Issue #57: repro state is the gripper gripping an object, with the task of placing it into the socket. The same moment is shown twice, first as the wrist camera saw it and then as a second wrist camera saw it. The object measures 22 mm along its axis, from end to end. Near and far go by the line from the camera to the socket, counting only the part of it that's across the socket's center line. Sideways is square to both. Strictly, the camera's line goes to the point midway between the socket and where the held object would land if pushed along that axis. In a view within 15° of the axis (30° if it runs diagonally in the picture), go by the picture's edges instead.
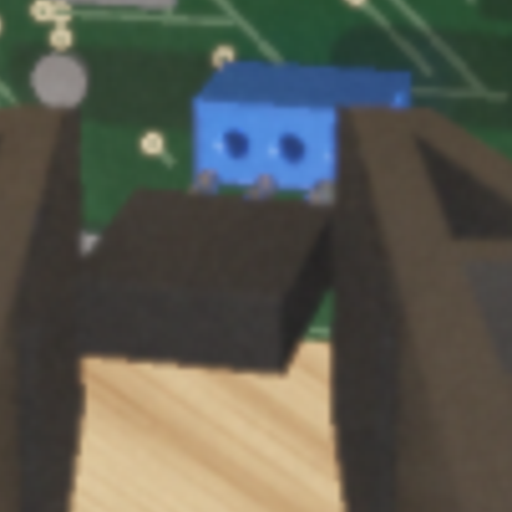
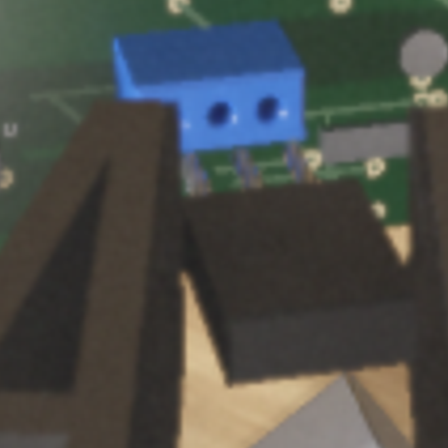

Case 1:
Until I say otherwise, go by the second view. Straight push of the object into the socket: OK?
Yes. It's lined up and straight, so slide it straight in.
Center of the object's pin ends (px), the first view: (267,183)
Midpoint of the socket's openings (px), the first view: (288,149)
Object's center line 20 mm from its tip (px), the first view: (182,316)
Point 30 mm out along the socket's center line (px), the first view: (162,348)
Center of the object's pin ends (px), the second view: (241,157)
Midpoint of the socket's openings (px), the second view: (221,115)
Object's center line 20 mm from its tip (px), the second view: (318,326)
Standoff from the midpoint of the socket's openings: 6.1 mm
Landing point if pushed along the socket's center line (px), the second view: (221,115)
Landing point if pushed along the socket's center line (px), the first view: (288,149)

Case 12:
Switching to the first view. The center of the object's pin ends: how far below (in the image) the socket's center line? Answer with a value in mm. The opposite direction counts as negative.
0.0
